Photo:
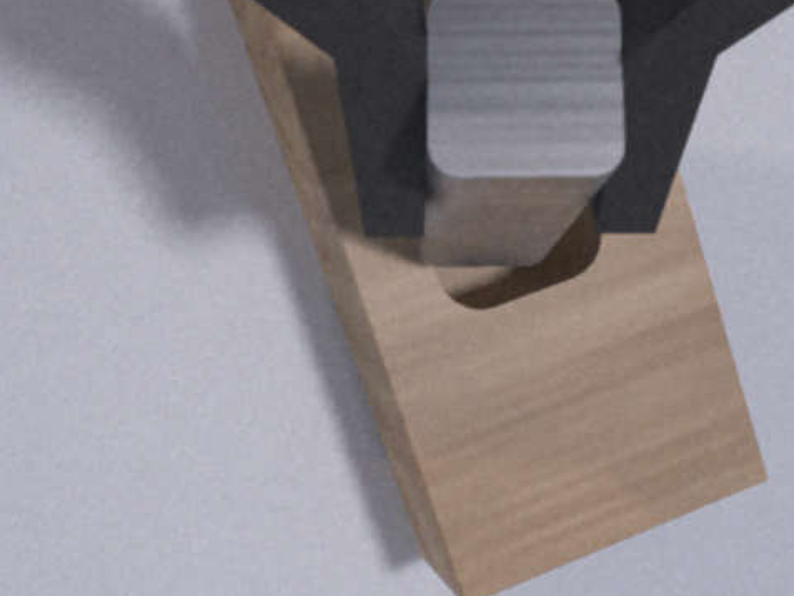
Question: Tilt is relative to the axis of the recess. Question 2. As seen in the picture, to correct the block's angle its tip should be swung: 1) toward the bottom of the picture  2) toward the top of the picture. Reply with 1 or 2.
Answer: 2
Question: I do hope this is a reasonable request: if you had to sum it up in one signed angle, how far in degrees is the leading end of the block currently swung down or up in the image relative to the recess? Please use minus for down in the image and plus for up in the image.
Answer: -11°
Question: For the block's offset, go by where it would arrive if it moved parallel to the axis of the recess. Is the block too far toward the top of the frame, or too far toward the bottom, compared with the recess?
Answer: Too far toward the top
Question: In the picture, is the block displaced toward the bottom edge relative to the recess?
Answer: No
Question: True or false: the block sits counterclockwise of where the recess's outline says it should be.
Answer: False.
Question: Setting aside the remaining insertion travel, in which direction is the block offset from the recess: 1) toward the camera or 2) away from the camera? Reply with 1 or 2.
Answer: 1
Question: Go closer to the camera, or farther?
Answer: Farther.
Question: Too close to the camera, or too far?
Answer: Too close.
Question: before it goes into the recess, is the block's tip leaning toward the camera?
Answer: no
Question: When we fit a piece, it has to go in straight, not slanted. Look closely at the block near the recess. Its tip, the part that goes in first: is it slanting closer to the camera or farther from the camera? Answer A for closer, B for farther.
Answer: B
